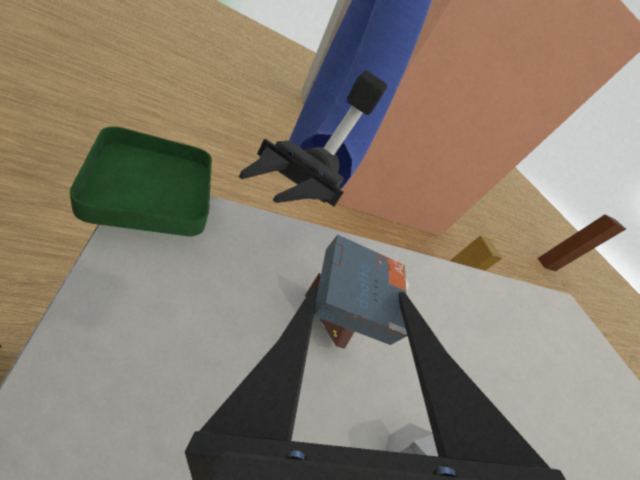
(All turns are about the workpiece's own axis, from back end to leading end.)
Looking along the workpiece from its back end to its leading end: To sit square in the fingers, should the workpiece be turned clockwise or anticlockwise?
Anticlockwise
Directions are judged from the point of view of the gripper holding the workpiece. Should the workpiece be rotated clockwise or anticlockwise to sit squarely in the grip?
Anticlockwise
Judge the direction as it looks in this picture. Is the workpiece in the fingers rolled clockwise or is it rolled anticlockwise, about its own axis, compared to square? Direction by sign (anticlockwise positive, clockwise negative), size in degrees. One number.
-27.1
